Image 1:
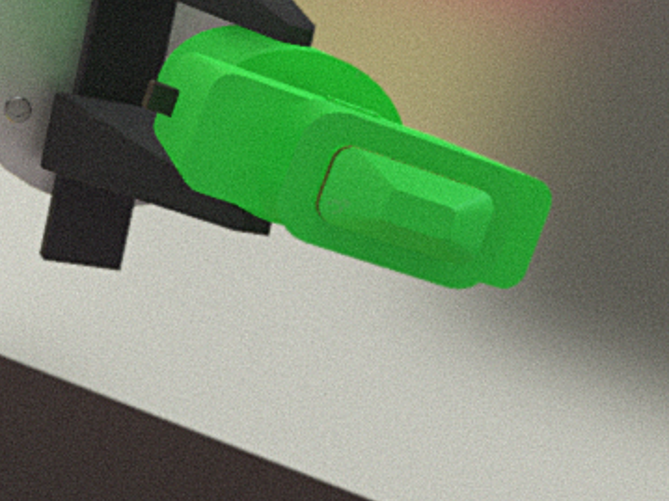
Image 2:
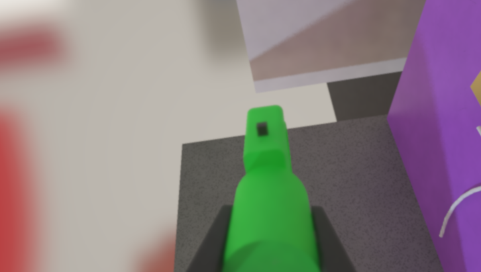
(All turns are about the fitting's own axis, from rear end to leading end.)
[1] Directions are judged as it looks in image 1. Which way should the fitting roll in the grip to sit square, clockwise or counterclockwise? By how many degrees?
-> counterclockwise, 8°
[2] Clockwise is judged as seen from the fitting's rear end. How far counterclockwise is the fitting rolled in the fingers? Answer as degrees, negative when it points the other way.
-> 8
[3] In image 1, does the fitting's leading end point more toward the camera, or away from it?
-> toward
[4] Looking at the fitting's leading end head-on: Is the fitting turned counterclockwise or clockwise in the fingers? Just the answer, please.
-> clockwise
